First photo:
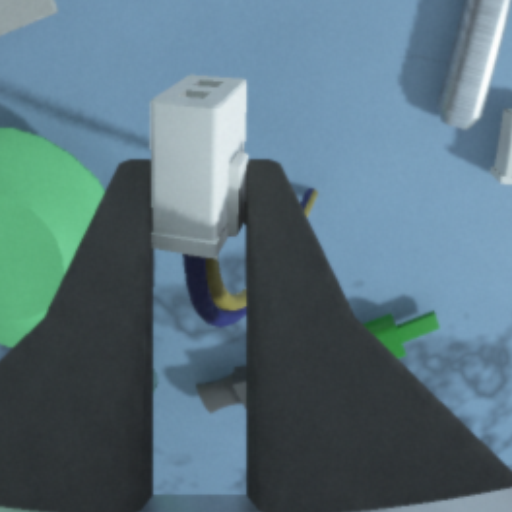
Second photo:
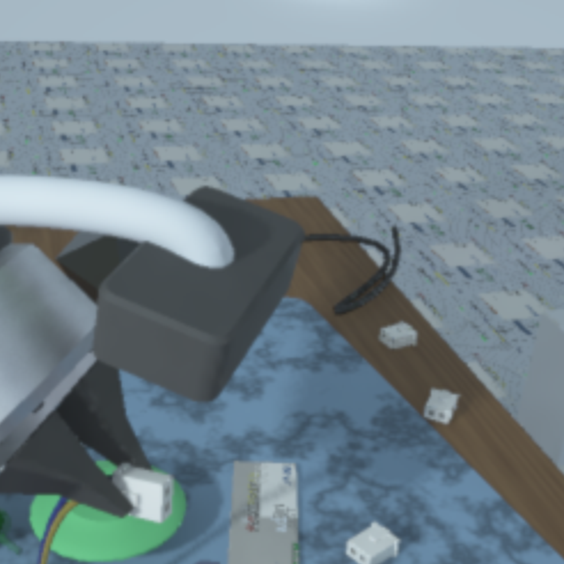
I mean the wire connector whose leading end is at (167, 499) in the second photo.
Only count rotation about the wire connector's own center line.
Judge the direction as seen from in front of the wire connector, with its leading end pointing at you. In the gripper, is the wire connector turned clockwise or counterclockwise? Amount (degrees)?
17 deg clockwise
